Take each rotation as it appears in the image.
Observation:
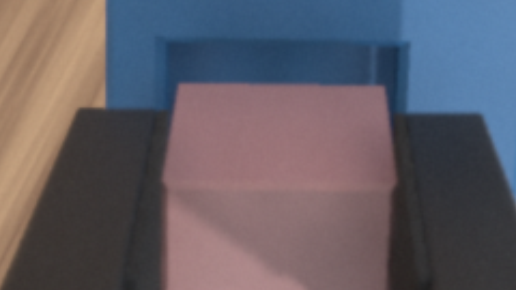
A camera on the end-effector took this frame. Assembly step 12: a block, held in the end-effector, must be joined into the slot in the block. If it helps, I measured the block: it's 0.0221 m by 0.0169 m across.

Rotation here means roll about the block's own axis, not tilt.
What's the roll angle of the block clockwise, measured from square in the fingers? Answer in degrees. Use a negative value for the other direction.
0
